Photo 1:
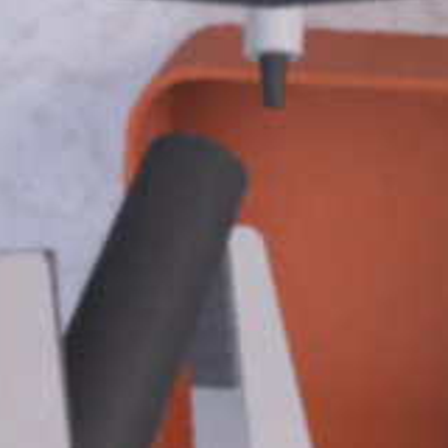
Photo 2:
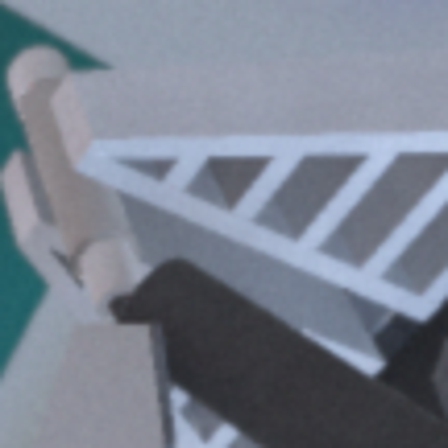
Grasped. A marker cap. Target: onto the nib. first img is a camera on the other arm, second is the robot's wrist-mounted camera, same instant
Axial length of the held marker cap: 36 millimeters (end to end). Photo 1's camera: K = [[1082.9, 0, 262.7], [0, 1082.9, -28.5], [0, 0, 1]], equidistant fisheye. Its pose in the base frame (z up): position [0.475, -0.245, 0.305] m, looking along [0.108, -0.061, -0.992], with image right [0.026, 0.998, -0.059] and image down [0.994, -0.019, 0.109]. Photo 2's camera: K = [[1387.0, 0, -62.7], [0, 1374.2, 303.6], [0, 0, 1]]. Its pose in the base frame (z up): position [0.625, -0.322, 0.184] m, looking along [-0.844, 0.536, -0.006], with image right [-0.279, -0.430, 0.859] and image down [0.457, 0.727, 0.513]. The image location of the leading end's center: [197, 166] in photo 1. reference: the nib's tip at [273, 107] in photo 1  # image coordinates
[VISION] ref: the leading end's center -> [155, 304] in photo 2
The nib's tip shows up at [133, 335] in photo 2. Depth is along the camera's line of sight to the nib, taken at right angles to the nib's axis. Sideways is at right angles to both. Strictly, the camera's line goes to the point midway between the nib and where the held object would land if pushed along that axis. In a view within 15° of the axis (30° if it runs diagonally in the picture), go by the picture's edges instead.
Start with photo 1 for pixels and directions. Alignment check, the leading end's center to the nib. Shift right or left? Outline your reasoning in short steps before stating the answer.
Leading end at [197, 166], nib at [273, 107]
Gap along the axis ≈ 5.2 mm
Pushed straight on, it lands at [198, 116]
Its miss has a component of 74.9 px left
Scale that way ≈ 10.14 px/mm
Offset = 74.9 / 10.14 = 7.4 mm
Answer: right

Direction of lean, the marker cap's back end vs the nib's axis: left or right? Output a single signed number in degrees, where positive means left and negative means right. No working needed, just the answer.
+16

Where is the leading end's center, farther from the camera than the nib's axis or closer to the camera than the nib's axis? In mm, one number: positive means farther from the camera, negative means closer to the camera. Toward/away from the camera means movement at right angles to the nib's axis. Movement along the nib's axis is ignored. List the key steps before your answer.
Photo 1: leading end at [197, 166], nib at [273, 107]
Photo 2: leading end at [155, 304], nib at [133, 335]
Let g be the gap along the axis, d the offset away from photo 1's camera, and s the offset to the right in photo 1
s ≈ -7.4 mm
In photo 1 it looks 5.9 mm out along the axis: 0.98 g + 0.22 d + 0.01 s = 5.9
In photo 2 it looks -2.1 mm out along the axis: 0.69 g - 0.56 d + 0.46 s = -2.1
Solving: g = 5.2 mm, d = 4.1 mm
Answer: +4.1

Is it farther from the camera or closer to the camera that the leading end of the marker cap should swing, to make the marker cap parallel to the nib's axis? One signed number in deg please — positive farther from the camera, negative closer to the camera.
-28

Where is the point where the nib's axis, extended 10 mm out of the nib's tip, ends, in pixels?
[273, 209]

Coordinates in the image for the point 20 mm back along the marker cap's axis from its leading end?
[129, 335]

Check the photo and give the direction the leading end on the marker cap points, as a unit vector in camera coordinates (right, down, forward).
[0.27, -0.64, 0.72]

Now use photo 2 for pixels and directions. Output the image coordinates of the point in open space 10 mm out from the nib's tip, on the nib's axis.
[157, 401]

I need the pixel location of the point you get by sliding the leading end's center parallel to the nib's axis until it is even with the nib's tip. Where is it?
[142, 272]

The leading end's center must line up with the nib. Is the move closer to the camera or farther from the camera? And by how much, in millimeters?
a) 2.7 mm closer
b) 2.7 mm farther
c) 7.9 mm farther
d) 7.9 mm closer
c

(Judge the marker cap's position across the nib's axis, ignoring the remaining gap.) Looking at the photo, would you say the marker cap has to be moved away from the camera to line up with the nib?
Yes
